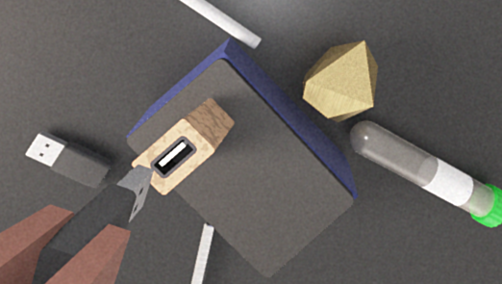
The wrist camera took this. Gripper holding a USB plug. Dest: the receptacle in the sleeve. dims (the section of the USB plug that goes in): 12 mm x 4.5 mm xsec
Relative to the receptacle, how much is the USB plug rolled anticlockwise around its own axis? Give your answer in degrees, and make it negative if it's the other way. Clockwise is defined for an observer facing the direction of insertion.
27
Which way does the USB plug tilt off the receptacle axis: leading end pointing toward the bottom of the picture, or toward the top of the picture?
Up
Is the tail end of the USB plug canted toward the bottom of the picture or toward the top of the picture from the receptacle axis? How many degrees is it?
Down, 8 deg
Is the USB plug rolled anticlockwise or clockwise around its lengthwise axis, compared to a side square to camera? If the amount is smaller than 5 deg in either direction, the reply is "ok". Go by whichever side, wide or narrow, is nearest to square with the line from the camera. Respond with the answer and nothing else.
Anticlockwise
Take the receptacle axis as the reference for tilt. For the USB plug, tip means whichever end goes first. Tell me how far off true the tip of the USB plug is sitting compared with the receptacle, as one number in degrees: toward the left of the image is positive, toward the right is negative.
-6°
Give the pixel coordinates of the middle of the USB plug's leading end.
(140, 185)
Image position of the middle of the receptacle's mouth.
(173, 157)
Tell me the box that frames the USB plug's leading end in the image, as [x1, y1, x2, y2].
[126, 163, 155, 206]
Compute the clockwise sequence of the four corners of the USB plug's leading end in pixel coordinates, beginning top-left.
(138, 163), (155, 169), (142, 206), (126, 201)
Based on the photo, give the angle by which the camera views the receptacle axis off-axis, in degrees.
24 deg
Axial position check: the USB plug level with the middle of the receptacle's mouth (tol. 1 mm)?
No
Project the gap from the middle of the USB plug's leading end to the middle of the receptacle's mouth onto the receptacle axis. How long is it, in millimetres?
22.5 mm
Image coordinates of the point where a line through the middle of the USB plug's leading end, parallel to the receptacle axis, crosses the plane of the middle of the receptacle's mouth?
(167, 158)
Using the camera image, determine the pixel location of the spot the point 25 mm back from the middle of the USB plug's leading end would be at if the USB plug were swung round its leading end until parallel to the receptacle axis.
(93, 230)
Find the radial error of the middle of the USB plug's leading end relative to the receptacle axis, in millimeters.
1.8 mm
